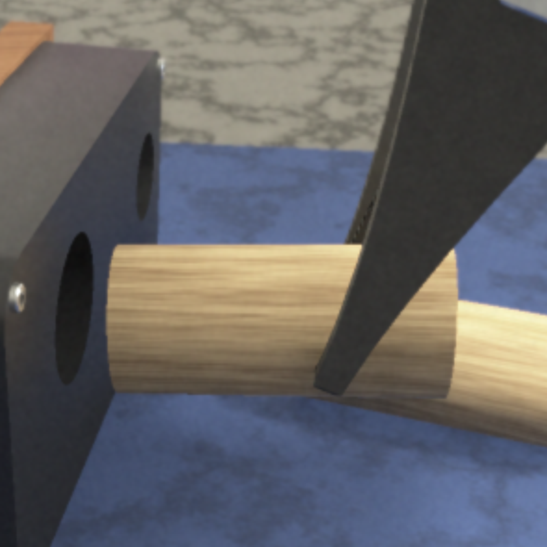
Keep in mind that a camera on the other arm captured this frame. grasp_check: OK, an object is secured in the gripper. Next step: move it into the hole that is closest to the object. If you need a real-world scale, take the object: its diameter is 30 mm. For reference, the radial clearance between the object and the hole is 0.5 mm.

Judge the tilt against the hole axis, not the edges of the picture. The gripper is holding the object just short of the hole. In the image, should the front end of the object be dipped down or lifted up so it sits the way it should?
up

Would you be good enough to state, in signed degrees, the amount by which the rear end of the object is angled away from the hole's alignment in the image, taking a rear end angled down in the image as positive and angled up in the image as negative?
-6.1°

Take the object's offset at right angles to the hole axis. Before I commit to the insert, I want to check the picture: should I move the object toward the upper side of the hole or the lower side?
Move it toward the upper side in the picture.

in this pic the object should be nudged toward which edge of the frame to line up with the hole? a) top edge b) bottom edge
a

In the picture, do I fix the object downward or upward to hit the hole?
Fix it upward in the picture.

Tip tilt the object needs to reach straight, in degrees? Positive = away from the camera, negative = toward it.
+1.9°

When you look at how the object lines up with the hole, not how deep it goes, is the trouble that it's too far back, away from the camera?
Yes

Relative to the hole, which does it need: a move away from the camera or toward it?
toward
